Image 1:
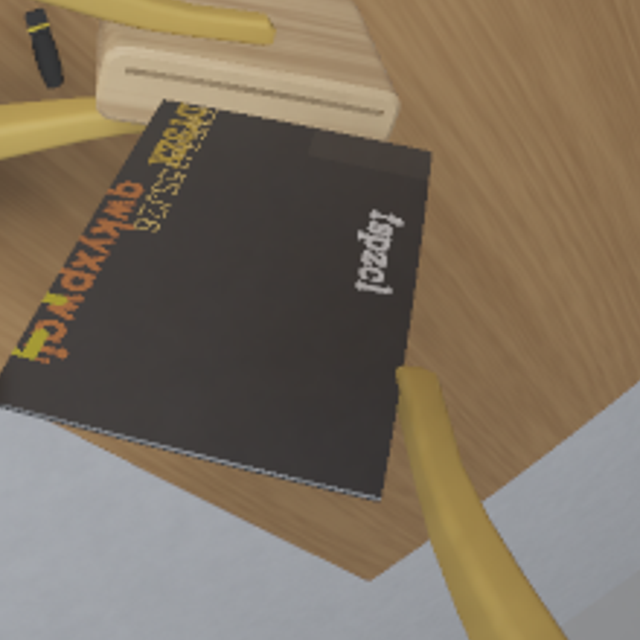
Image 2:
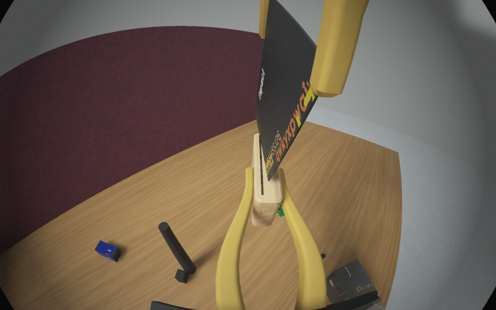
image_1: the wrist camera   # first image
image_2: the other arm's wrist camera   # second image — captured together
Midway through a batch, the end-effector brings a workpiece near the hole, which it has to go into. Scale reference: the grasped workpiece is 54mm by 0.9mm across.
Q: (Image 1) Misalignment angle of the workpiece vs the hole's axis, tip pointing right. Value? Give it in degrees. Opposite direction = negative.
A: 17
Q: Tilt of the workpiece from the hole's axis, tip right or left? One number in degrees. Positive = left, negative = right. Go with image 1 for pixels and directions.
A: -17
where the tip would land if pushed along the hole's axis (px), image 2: [260, 154]
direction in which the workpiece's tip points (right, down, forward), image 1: [0.31, -0.63, 0.71]
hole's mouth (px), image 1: [258, 91]
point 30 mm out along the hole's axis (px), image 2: [265, 128]
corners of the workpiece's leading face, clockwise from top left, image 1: [169, 99], [425, 149], [424, 153], [169, 103]
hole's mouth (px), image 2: [261, 161]
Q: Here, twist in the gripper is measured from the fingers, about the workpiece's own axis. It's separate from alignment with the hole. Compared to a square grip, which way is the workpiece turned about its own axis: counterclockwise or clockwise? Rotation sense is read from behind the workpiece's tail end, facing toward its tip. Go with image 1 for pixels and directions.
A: counterclockwise
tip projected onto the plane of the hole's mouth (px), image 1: [288, 95]
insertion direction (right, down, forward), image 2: [-0.03, 0.67, 0.74]
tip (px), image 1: [296, 125]
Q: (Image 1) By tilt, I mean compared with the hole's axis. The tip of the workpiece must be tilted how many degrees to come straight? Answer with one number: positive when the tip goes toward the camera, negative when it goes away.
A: +7°
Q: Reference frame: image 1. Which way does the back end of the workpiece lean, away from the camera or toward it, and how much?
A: Toward the camera, 7 degrees.
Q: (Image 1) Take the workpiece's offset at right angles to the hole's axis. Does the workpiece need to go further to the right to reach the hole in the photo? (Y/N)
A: N
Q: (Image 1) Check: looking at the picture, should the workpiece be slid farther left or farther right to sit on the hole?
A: Farther left
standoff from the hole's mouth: 11.4 mm
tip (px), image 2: [261, 143]
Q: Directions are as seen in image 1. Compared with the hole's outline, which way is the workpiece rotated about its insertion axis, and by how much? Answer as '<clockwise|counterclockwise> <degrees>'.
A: counterclockwise 9
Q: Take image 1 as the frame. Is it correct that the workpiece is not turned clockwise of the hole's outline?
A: Yes
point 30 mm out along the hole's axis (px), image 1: [277, 177]
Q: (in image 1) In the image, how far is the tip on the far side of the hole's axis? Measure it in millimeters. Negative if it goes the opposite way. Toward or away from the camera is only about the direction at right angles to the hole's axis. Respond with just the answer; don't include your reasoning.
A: 2.5
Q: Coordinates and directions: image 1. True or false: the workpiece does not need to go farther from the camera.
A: True
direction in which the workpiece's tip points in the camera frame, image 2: [-0.05, 0.40, 0.92]
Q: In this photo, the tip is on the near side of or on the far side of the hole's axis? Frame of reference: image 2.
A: far side
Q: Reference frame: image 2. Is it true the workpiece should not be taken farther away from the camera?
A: Yes
